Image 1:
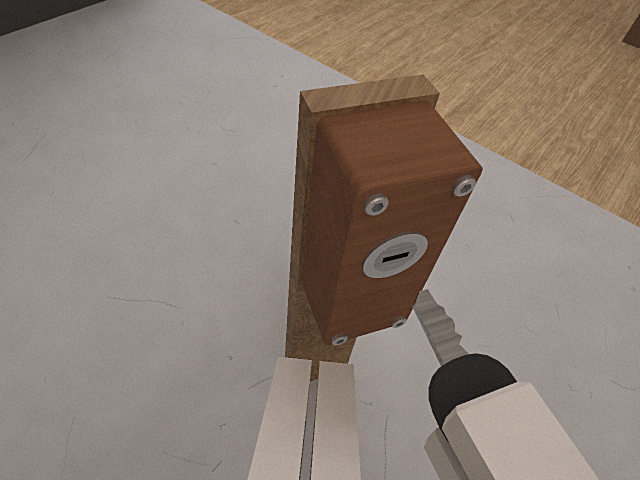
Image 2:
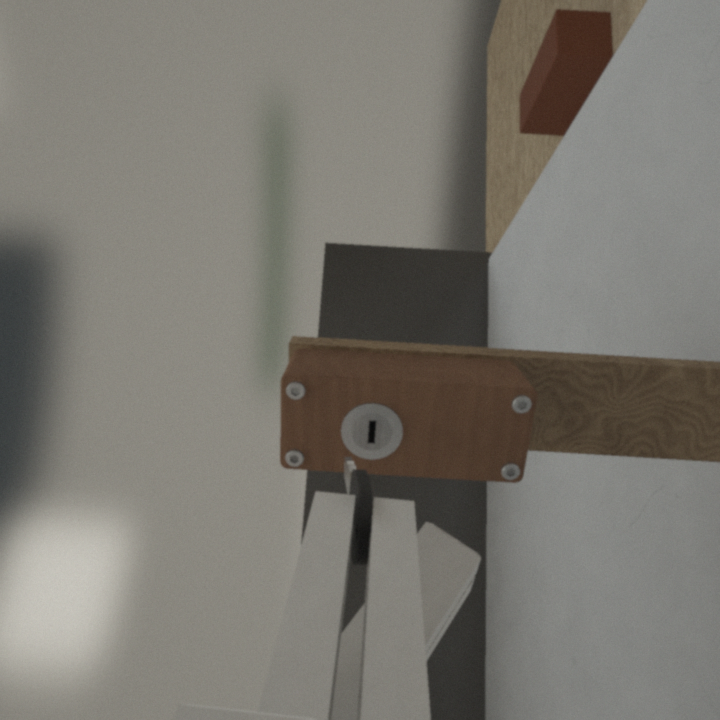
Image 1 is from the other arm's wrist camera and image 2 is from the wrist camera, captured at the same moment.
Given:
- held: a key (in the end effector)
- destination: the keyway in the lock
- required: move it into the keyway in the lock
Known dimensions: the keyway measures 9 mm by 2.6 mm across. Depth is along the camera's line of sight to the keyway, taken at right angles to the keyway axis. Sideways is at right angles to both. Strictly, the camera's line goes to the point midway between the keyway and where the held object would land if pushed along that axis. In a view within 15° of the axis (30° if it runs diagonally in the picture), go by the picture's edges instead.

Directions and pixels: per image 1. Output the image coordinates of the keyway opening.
[395, 257]
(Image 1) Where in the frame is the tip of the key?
[422, 291]
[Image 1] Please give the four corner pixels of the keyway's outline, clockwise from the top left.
[383, 257], [409, 251], [407, 256], [381, 262]
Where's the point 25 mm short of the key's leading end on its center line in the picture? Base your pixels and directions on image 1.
[467, 380]
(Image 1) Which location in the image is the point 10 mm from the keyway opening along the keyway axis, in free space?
[410, 283]
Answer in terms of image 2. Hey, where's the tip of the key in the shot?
[347, 460]
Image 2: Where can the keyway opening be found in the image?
[371, 432]
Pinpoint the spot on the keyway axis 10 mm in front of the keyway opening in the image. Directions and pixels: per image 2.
[371, 445]
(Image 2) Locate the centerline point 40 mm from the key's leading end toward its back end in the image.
[363, 536]
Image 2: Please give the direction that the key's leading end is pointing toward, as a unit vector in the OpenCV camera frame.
[-0.12, -0.30, 0.95]
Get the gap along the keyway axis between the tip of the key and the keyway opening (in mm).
17 mm
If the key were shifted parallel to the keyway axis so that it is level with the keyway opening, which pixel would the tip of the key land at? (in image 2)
[350, 435]
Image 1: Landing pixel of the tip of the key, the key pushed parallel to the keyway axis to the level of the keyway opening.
[395, 243]
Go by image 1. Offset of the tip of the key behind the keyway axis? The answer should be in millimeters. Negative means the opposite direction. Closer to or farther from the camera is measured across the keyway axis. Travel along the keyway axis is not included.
-8
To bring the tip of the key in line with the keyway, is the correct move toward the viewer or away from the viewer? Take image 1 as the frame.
away
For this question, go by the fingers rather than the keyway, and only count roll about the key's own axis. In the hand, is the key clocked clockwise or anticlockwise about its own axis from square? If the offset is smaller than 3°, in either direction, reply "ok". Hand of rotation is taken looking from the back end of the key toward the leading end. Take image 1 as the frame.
ok
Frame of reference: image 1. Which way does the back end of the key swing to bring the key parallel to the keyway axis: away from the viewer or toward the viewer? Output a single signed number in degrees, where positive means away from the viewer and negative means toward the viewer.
-8.2
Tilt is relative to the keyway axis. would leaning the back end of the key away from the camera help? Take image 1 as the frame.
no
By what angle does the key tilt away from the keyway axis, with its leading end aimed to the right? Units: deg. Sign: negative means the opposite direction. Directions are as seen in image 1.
+2.6
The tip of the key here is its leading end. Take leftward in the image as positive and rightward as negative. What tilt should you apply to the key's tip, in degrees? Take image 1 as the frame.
2.6°
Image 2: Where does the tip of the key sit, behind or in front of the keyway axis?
behind
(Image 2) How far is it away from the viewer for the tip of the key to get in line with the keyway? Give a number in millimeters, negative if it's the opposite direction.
-2
